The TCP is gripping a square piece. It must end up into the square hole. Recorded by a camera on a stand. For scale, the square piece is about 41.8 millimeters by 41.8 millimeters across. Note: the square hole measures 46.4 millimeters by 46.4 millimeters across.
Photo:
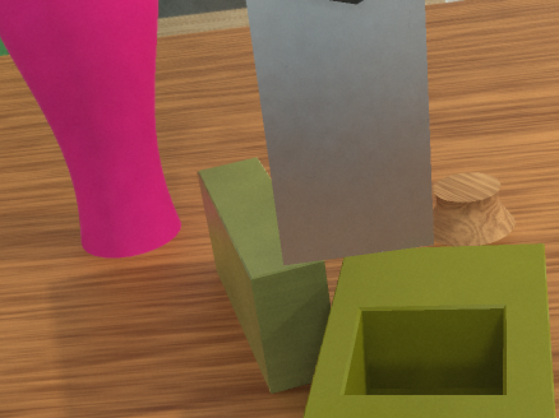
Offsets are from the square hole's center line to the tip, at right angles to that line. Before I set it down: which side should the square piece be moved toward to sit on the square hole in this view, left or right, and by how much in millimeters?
Right, 19.2 millimeters

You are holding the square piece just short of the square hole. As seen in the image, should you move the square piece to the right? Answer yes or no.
Yes

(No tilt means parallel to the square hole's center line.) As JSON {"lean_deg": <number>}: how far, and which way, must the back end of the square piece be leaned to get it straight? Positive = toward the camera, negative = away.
{"lean_deg": -4.4}

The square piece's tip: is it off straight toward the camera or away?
Away, by 4.4°.

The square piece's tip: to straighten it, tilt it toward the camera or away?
Toward, by 4.4°.

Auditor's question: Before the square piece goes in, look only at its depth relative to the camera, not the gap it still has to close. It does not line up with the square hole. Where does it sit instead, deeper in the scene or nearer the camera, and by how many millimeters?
Deeper in the scene, 3.7 mm

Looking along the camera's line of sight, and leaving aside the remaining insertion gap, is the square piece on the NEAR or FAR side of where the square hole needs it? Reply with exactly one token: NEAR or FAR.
FAR

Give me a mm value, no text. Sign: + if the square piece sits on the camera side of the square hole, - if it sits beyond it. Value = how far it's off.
-3.7

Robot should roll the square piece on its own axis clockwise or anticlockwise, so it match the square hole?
clockwise

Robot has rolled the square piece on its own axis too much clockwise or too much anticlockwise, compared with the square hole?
anticlockwise

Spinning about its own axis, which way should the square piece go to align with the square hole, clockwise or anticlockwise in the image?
It should go clockwise.
